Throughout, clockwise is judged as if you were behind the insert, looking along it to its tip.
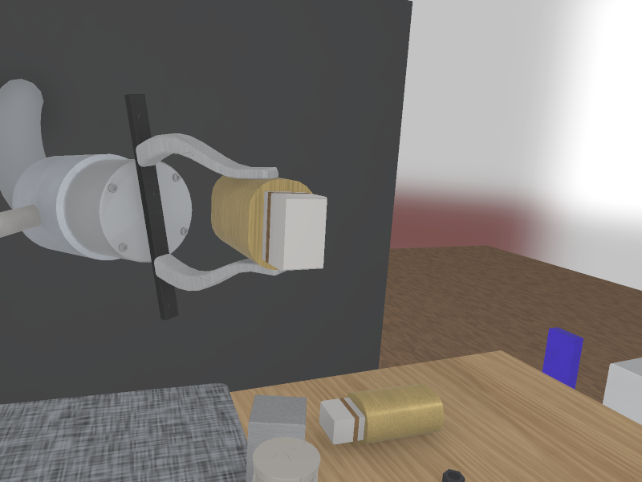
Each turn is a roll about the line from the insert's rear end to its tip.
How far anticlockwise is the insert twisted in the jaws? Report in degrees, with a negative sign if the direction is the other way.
8.7

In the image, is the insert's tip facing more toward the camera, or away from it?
toward
